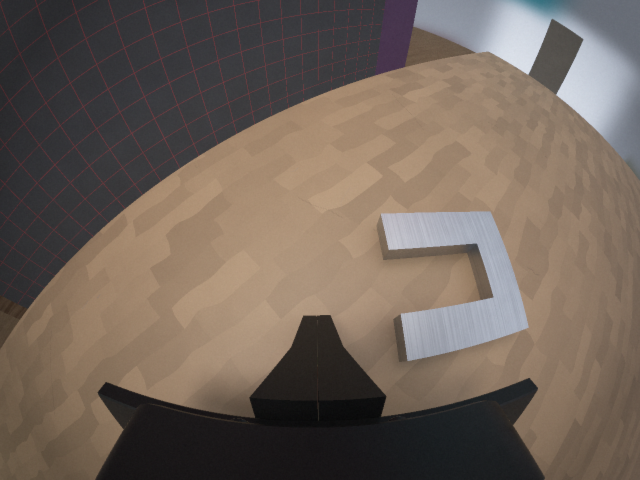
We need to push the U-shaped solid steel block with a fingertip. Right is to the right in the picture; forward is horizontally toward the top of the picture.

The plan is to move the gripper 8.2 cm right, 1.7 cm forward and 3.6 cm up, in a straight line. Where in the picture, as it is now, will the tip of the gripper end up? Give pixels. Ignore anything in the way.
(516, 249)

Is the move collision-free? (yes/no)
yes

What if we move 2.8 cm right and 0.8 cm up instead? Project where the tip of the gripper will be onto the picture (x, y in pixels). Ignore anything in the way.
(385, 318)

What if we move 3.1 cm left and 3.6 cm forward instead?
(253, 248)
